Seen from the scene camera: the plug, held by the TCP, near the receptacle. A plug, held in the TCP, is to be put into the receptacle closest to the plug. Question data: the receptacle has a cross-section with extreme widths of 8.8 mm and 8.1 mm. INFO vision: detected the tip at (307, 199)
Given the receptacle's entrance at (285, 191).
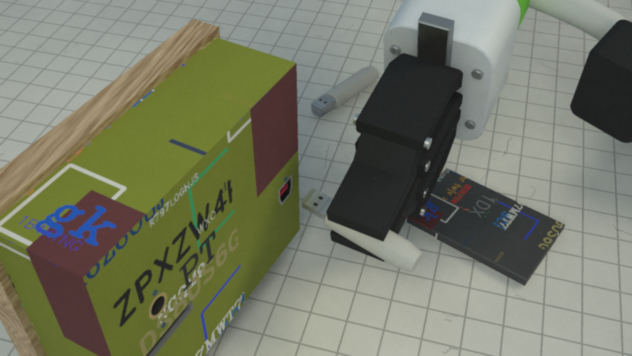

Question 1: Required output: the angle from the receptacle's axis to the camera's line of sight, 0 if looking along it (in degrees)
68 deg
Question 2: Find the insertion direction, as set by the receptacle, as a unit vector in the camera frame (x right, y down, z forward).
[-0.88, -0.33, 0.34]
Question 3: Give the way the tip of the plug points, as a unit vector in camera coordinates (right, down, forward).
[-0.81, -0.45, 0.37]
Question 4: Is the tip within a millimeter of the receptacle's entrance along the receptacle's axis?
No
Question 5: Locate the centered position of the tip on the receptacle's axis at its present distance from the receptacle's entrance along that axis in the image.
(306, 199)
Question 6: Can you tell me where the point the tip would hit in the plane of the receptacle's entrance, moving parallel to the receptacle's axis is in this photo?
(286, 190)
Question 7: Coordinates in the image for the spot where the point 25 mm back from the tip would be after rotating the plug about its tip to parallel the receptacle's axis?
(363, 221)
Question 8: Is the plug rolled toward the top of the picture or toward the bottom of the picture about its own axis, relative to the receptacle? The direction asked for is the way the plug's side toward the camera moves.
Down
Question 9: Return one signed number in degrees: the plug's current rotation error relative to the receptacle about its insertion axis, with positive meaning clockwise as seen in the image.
-14
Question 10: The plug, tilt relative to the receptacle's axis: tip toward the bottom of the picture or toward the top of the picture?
Up
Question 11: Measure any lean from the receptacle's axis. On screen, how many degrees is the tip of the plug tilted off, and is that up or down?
8°, up
